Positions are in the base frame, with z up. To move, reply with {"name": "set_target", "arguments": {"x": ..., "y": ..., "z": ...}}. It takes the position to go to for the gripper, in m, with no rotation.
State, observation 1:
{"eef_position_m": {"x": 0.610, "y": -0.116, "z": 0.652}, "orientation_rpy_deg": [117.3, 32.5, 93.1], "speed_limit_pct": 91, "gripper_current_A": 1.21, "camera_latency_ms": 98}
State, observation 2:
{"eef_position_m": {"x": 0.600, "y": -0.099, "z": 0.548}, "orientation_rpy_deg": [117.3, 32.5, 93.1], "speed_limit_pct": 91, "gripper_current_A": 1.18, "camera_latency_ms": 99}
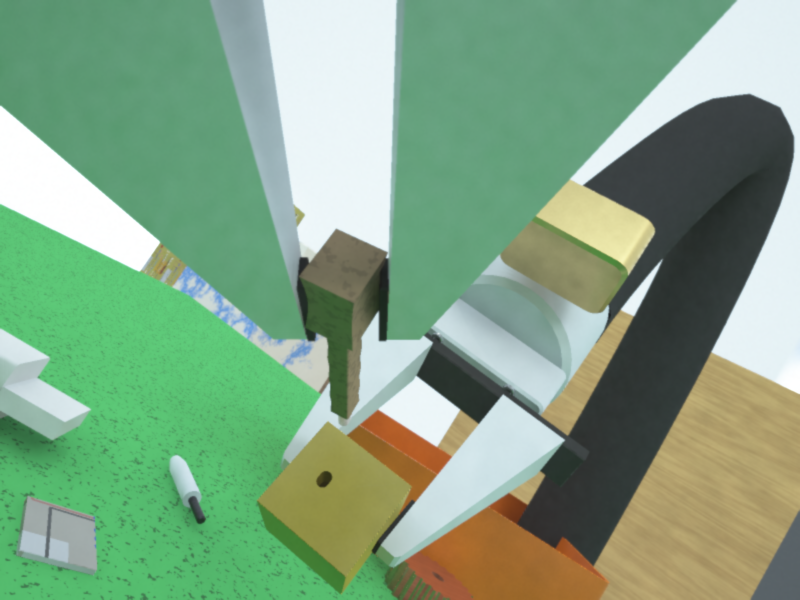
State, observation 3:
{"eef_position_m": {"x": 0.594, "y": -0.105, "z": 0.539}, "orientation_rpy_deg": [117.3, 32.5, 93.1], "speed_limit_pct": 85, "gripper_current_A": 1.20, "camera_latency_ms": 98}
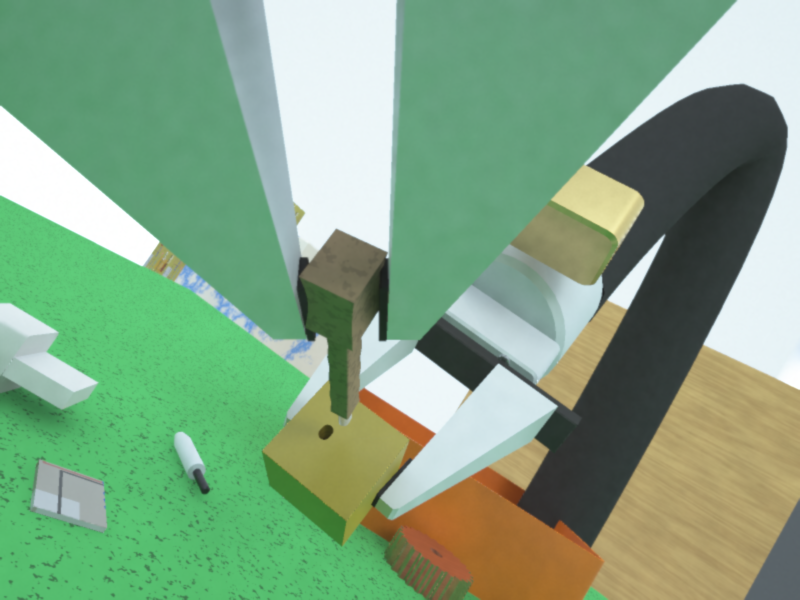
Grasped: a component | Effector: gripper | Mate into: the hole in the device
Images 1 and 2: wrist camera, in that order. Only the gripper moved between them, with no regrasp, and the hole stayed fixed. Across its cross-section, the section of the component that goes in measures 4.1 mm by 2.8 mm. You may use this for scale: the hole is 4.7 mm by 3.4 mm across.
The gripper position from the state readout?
{"x": 0.594, "y": -0.105, "z": 0.539}
